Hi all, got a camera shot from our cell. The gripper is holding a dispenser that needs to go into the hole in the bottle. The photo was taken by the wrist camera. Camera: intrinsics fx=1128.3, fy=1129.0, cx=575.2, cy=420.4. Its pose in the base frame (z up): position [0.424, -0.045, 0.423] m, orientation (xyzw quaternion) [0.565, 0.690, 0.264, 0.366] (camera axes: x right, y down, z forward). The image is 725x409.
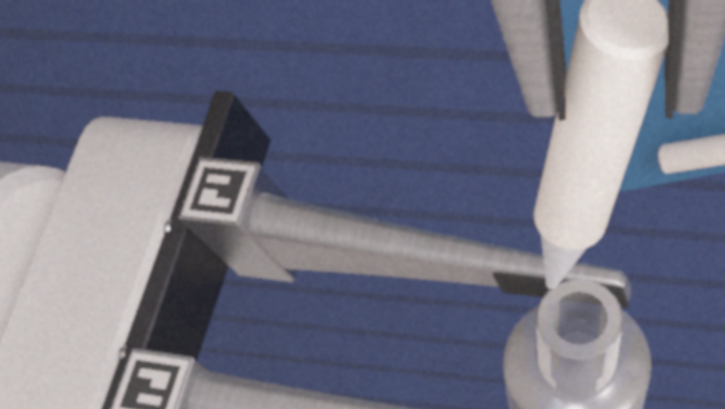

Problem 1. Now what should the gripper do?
Tilt the dispenser's back end 8° to the left and 7° toward the viewer, pivoting on its tip. Shift the dispenser 5.8 mm to the right and 4.7 mm toward the viewer. Then guide it straight in.

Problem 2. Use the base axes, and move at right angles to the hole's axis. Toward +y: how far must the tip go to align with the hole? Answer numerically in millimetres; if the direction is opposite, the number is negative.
6.7

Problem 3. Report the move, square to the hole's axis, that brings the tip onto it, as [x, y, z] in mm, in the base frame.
[1.2, 6.7, 3.2]

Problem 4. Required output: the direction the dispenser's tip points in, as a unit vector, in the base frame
[0.97, -0.12, -0.20]

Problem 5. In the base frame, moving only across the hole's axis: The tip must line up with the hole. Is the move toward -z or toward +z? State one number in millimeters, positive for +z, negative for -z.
3.2

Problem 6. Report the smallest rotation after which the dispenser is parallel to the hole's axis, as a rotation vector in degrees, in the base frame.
[2, 8, 6]

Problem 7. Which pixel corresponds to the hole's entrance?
(579, 318)

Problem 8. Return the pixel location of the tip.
(551, 284)

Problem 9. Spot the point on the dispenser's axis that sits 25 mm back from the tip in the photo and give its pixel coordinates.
(571, 214)

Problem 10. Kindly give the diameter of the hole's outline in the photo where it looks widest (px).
56

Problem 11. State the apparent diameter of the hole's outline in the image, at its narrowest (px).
52

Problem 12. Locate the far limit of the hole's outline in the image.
(579, 292)

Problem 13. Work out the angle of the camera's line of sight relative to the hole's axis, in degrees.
22

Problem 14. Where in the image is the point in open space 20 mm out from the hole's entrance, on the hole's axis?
(581, 278)

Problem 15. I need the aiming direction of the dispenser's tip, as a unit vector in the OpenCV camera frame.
[-0.16, 0.39, 0.91]

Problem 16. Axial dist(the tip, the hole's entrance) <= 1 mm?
No

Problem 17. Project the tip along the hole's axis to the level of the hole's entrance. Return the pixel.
(551, 296)

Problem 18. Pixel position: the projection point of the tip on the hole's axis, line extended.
(580, 306)

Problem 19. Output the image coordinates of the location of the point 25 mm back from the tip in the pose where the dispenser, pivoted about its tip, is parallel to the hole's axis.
(550, 228)
